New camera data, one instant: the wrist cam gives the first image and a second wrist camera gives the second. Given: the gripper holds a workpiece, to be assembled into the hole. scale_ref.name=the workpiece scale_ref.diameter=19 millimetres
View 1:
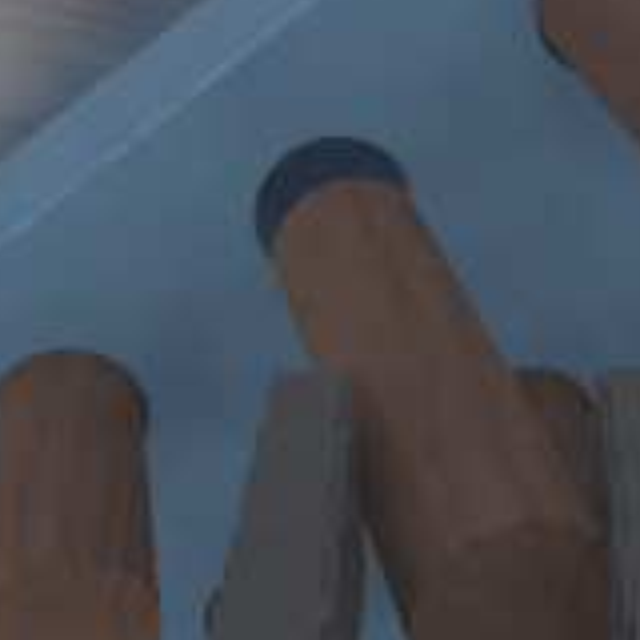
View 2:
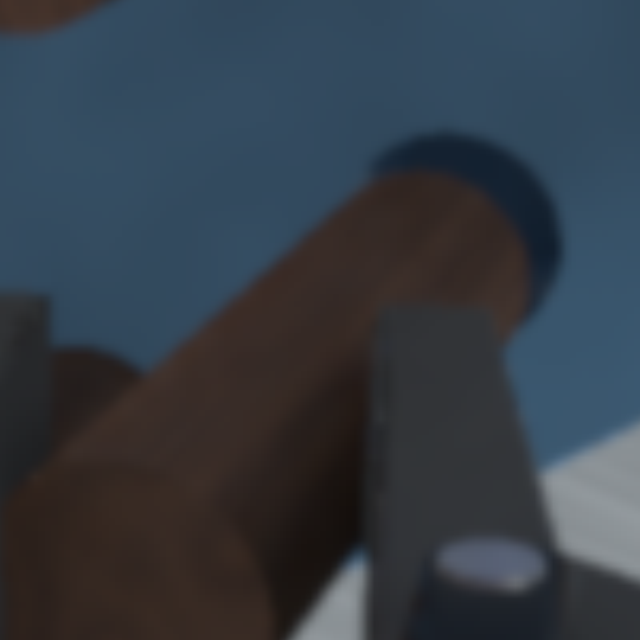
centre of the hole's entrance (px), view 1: (335, 213)
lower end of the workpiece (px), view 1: (351, 251)
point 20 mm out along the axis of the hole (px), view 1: (361, 283)
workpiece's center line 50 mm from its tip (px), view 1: (457, 481)
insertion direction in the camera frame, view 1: [-0.23, -0.44, 0.87]
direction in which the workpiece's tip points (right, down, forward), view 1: [-0.27, -0.45, 0.85]
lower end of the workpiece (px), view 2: (423, 276)
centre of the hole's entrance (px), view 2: (451, 240)
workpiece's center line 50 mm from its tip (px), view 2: (232, 485)
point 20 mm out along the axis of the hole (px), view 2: (402, 309)
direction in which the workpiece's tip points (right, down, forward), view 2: [0.25, -0.30, 0.92]
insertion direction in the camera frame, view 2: [0.21, -0.32, 0.92]
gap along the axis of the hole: 11.1 mm
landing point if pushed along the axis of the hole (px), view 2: (449, 239)
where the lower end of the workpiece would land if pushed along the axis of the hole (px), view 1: (337, 214)
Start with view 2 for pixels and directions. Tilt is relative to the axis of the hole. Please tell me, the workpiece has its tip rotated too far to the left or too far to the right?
Too far to the right.
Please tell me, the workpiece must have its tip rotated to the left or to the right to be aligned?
To the left.
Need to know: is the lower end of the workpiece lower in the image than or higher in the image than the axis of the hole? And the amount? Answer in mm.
higher, 0.1 mm
